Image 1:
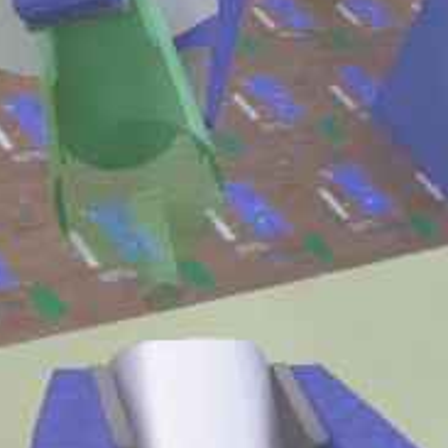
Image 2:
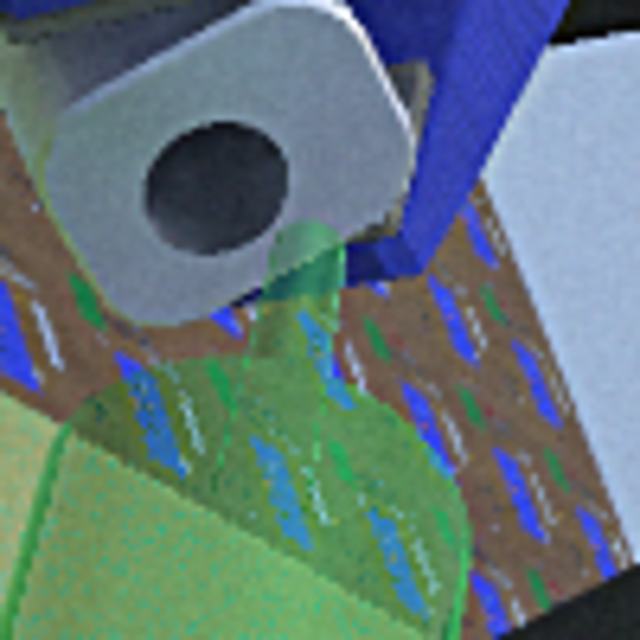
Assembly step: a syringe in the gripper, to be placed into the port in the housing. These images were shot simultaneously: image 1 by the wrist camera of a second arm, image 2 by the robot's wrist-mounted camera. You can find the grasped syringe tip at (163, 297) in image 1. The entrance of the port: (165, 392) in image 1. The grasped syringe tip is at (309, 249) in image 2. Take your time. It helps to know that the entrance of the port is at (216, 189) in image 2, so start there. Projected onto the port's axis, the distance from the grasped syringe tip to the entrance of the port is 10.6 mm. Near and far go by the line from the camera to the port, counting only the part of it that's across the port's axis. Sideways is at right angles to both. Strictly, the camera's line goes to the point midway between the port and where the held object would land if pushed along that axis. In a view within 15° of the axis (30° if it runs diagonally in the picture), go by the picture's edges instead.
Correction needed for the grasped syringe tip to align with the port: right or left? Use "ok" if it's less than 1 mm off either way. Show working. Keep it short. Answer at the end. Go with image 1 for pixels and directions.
Tip at (163, 297), port at (165, 392)
Gap along the axis ≈ 10.6 mm
Pushed straight in, it lands at (175, 378)
Its miss has a component of 12.2 px right
Scale that way ≈ 8.94 px/mm
Offset = 12.2 / 8.94 = 1.4 mm
So: Left

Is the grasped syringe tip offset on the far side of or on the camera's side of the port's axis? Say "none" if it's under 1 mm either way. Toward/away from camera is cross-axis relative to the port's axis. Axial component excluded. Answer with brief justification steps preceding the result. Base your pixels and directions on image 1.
Image 1: tip at (163, 297), port at (165, 392)
Image 2: tip at (309, 249), port at (216, 189)
Let g be the gap along the axis, d the offset away from image 1's camera, and s the offset to the right in image 1
s ≈ 1.4 mm
In image 1 it looks 10.7 mm out along the axis: 0.89 g - 0.46 d = 10.7
In image 2 it looks 3.2 mm across the axis (right is positive): -0.97 d + 0.25 s = 3.2
Solving: g = 10.5 mm, d = -2.9 mm
So: Camera's side

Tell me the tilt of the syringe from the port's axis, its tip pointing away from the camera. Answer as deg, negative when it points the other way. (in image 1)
-24

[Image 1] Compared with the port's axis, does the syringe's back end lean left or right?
Left

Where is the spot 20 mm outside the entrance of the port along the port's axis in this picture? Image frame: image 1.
(143, 246)

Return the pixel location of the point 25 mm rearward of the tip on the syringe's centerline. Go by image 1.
(138, 192)

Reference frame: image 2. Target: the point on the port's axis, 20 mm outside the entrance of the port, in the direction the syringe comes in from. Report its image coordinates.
(309, 373)

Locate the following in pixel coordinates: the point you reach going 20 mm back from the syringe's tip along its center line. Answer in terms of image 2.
(262, 483)

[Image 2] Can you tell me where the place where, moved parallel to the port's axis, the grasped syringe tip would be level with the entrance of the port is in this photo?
(259, 157)
